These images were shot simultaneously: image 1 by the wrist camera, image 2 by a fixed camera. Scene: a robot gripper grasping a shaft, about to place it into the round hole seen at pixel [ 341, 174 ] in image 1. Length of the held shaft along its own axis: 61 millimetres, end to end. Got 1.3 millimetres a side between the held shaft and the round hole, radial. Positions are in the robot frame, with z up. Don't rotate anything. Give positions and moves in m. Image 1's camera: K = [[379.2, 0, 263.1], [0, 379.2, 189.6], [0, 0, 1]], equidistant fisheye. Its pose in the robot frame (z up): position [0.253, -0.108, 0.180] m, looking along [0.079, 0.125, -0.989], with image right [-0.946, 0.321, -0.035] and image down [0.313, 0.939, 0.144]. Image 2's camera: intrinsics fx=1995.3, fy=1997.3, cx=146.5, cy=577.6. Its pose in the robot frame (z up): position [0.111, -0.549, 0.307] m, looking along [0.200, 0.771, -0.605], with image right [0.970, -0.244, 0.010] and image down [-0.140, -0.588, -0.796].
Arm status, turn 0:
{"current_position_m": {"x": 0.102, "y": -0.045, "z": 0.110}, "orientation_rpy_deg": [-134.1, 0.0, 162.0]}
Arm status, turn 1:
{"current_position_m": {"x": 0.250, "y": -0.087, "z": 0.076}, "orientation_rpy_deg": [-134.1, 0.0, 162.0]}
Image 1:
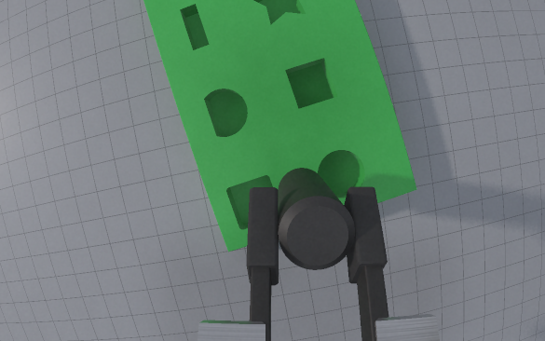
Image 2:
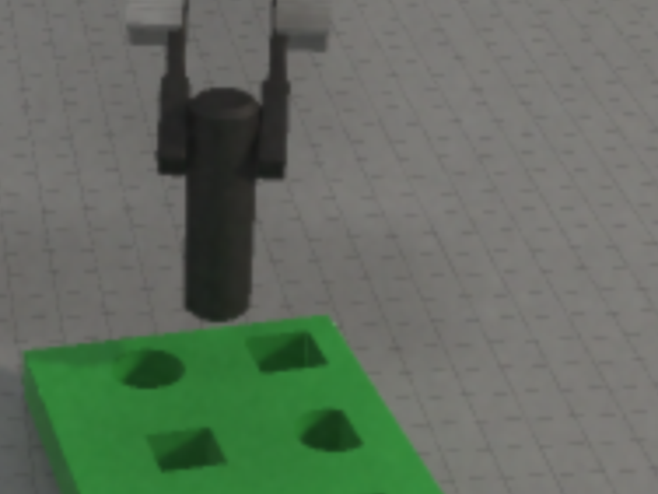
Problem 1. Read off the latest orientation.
[-134.1, 0.0, 162.0]
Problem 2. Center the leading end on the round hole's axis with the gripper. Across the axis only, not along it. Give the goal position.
{"x": 0.231, "y": -0.086, "z": 0.076}
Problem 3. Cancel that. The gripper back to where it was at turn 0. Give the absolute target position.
{"x": 0.102, "y": -0.045, "z": 0.110}
